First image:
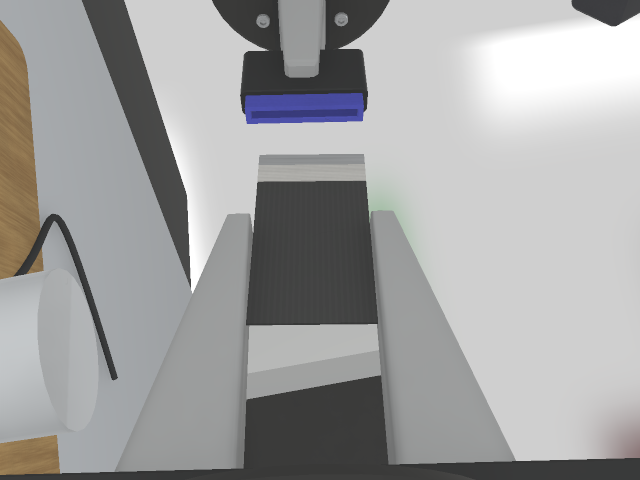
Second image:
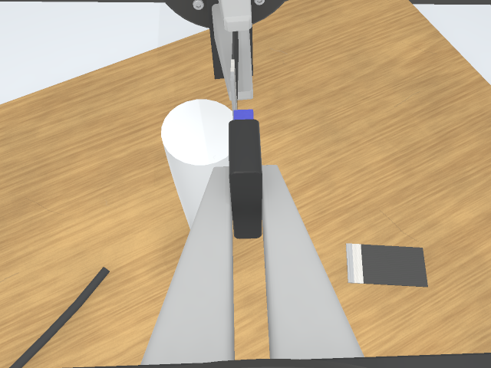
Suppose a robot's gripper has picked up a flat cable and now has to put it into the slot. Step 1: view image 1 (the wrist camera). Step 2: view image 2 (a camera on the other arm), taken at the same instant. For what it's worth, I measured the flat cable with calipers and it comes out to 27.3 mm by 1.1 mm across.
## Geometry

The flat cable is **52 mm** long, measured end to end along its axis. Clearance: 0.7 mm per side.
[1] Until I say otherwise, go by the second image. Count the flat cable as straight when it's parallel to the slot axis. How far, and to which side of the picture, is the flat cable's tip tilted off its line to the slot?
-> 2° to the left
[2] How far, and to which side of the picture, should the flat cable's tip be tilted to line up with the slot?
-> 2° to the right
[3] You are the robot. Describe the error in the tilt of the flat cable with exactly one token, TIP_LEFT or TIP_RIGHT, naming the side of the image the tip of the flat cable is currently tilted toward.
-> TIP_LEFT
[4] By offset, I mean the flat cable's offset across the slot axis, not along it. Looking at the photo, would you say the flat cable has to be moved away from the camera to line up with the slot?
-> Yes
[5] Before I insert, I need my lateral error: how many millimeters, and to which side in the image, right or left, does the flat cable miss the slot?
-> 3.1 mm, left
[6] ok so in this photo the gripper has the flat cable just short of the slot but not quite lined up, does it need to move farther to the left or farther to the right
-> farther to the right
